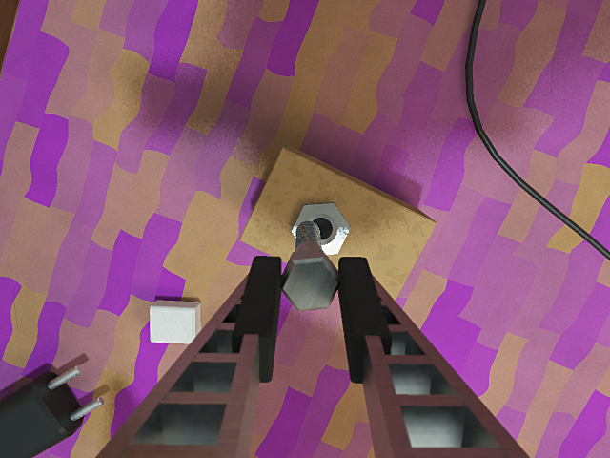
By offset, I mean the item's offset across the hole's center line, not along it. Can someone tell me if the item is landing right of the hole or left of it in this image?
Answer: It's landing left of it.
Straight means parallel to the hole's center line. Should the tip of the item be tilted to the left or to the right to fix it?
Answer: The tip should be tilted to the right.
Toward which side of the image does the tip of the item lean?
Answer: Left
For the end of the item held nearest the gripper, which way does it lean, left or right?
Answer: right
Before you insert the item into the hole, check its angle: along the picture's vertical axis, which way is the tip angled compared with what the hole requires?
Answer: Up
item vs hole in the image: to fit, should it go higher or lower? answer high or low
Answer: low
